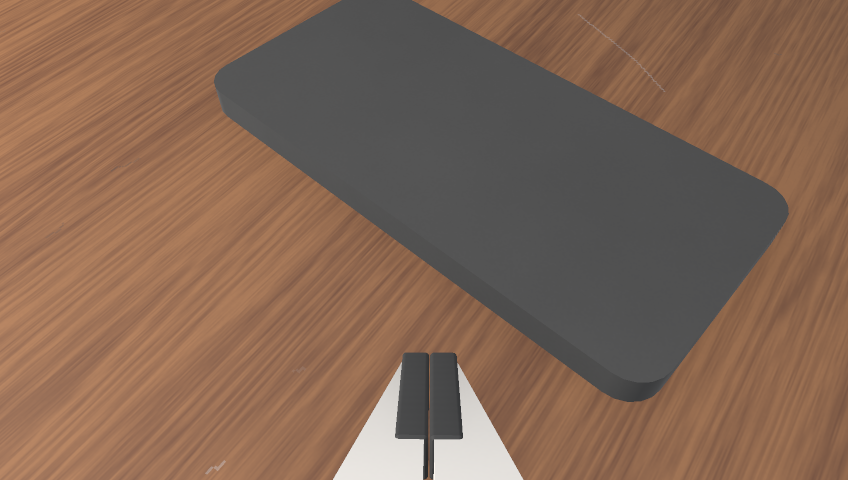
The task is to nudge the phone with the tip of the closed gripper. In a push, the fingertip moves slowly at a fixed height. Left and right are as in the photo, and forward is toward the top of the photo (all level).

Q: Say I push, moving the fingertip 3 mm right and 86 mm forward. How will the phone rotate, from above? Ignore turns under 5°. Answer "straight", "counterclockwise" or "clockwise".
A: clockwise

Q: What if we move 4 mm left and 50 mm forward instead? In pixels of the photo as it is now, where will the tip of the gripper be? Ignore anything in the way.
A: [411, 199]

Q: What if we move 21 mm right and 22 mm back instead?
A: [537, 472]

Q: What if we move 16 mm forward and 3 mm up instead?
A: [429, 300]

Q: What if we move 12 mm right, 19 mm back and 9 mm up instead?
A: [492, 435]
